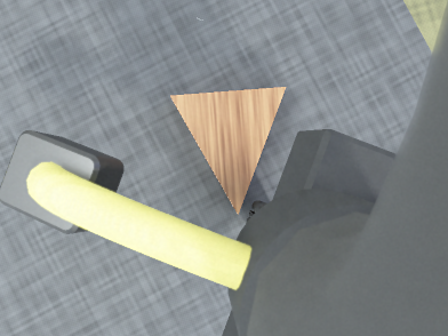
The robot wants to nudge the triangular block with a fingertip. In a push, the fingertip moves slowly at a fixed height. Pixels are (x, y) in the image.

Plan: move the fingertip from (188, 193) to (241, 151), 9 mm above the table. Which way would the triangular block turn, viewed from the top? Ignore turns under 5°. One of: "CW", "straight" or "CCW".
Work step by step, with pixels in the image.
In the image, it goes mostly right.
The center of mass is at (229, 132).
The push's line passes below the center of mass.
Pushing right, below the center of mass, turns it counterclockwise.
Answer: CCW
